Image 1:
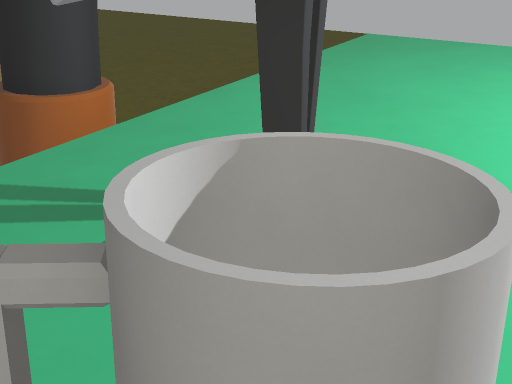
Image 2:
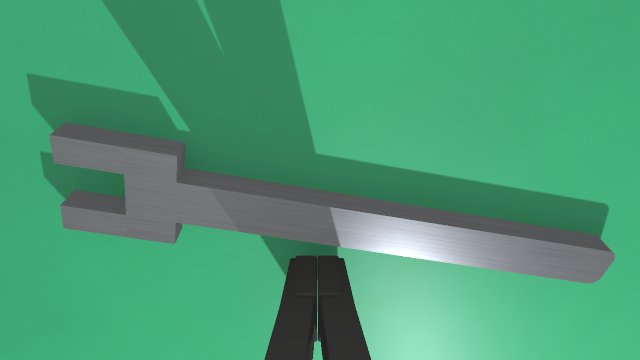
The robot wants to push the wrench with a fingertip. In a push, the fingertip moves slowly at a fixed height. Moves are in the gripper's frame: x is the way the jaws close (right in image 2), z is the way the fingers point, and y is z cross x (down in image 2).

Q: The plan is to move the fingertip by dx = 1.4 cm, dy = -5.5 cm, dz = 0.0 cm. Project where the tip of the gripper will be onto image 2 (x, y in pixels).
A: [370, 126]

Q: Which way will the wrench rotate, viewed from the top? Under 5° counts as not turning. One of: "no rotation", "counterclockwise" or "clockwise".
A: counterclockwise

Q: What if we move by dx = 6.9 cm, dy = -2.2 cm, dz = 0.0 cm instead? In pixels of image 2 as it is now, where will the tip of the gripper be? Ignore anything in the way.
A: [543, 224]
